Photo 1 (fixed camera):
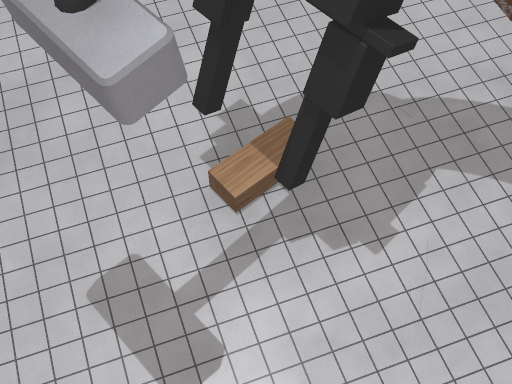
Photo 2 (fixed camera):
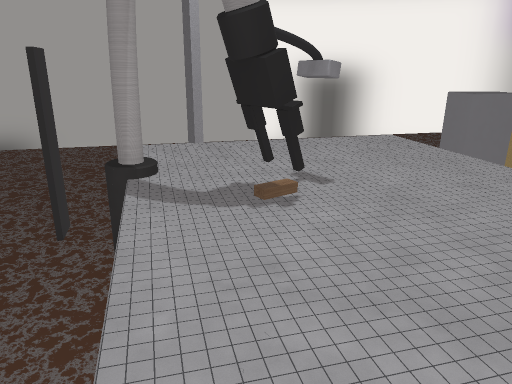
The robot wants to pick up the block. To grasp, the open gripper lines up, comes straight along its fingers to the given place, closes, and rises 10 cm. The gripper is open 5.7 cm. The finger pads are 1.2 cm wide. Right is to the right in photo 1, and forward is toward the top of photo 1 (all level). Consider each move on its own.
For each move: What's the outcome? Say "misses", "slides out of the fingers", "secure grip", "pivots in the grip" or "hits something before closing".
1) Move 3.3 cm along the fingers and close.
secure grip
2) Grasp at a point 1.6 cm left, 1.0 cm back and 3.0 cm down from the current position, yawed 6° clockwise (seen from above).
secure grip
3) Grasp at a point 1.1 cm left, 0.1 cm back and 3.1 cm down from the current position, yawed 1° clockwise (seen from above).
secure grip
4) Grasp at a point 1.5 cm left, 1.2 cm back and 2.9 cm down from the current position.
secure grip
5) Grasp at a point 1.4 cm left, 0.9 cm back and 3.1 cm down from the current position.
secure grip
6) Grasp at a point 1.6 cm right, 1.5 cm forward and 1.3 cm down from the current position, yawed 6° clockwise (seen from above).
misses
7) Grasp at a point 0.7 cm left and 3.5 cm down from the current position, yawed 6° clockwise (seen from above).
secure grip
